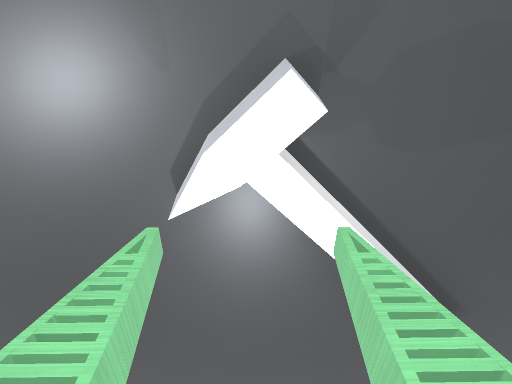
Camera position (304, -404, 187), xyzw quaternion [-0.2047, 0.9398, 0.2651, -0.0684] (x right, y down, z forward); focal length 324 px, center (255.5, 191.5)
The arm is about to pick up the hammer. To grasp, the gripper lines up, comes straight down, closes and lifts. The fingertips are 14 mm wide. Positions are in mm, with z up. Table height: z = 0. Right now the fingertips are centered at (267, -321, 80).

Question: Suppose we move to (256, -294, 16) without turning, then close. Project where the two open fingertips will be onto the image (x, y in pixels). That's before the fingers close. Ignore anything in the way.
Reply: (188, 209) and (304, 209)

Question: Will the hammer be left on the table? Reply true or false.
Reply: true

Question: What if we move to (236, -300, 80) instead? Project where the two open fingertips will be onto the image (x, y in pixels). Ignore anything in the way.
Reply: (210, 291) and (364, 290)

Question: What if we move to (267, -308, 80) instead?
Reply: (152, 260) and (320, 259)

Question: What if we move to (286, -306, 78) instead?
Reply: (110, 248) and (280, 247)

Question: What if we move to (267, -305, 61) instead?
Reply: (160, 238) and (310, 238)

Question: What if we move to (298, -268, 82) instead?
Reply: (65, 300) and (223, 299)

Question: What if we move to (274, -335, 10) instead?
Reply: (183, 141) and (311, 142)

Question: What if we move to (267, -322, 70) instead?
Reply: (166, 223) and (331, 223)
